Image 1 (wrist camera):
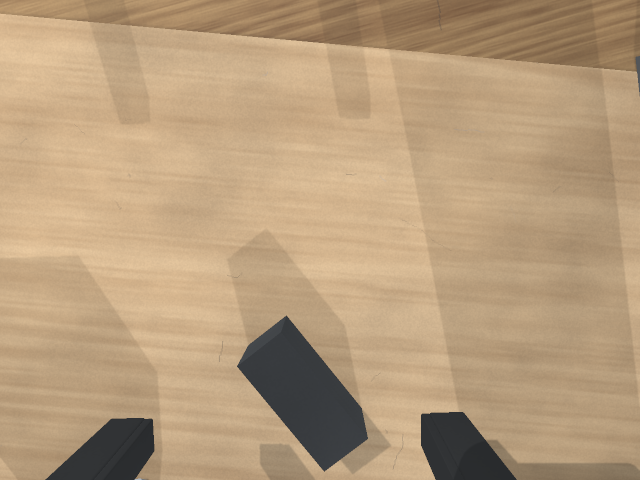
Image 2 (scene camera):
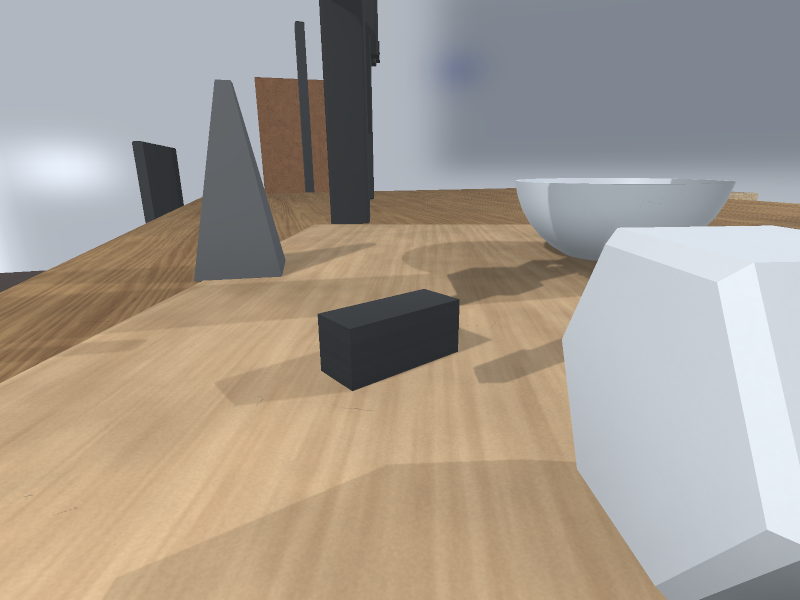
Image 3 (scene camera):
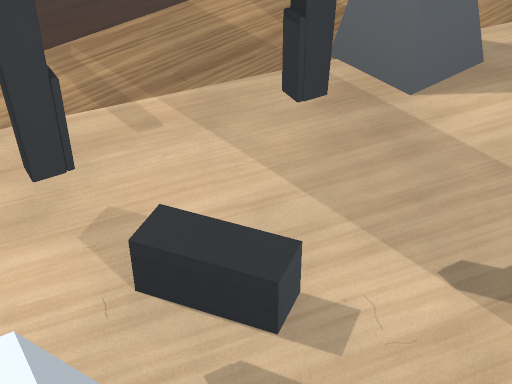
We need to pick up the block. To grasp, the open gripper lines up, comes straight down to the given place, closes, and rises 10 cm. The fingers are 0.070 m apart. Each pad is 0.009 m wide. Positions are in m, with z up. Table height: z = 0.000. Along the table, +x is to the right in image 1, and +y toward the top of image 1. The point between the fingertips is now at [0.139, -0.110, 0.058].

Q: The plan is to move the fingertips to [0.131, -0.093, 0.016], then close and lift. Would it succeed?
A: No.

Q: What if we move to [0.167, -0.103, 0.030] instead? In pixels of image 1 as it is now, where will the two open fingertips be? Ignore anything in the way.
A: [274, 364] and [484, 360]

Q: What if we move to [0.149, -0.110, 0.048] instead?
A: [205, 414] and [448, 410]

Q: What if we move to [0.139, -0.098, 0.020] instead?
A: [198, 340] and [394, 337]

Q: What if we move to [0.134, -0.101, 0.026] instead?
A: [179, 354] and [383, 350]
